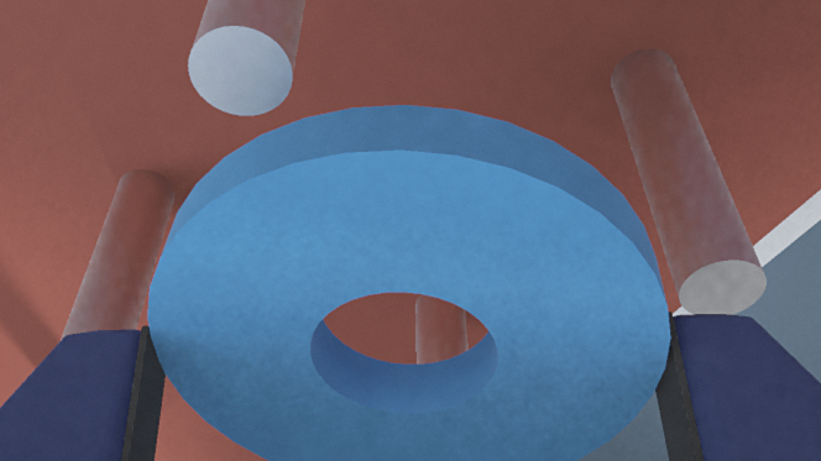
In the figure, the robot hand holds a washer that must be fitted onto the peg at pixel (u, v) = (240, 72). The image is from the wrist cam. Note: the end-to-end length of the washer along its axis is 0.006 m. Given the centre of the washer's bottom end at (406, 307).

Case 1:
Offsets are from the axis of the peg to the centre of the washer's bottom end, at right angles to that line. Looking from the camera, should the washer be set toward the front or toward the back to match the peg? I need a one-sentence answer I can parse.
It should be set toward the front.
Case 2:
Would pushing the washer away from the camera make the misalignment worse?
Yes
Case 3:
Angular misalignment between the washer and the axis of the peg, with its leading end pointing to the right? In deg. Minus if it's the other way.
3
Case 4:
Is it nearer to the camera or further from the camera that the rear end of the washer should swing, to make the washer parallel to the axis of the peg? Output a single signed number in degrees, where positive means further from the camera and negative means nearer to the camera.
0
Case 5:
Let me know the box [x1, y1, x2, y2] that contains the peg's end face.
[188, 26, 292, 115]
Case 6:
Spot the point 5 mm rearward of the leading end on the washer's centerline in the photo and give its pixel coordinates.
(403, 348)
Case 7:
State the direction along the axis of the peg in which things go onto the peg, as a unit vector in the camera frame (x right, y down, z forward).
[0.02, -0.70, 0.72]
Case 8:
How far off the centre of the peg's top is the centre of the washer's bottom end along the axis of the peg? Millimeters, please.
13 mm
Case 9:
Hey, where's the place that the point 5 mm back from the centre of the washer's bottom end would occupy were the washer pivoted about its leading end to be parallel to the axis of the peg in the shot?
(407, 349)
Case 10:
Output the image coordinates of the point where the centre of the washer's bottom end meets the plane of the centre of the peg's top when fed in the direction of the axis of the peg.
(406, 216)
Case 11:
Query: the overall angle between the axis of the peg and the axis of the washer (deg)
3
